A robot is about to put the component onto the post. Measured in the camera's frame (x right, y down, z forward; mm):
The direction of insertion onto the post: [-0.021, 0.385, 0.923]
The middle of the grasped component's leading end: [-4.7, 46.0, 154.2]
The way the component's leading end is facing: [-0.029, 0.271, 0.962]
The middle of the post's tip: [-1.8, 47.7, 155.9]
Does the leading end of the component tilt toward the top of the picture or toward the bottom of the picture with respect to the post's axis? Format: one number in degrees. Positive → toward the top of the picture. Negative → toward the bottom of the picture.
7
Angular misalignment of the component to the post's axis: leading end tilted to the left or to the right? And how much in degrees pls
0°
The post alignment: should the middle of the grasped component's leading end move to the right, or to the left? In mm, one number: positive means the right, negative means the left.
3.0
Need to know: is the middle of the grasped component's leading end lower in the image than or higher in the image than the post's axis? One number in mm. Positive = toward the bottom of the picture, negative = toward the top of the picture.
-0.9
